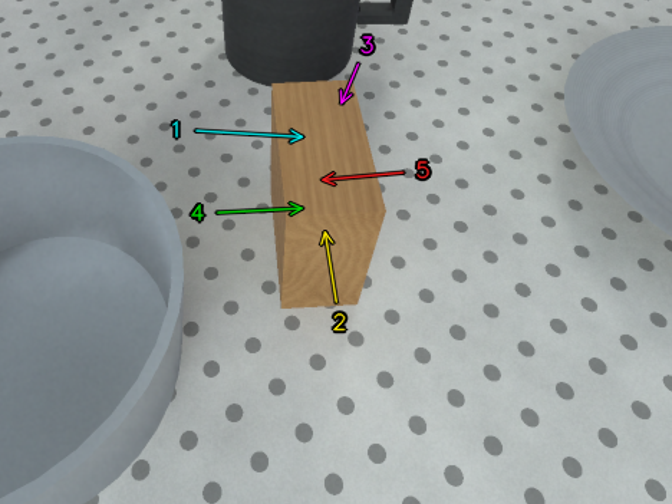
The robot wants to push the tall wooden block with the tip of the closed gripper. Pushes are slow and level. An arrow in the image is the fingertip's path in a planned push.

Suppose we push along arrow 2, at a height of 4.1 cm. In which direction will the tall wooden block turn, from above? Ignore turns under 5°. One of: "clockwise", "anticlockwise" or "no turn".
no turn

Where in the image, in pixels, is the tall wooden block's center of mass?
[315, 197]

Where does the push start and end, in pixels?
From [336, 302] to [325, 232]
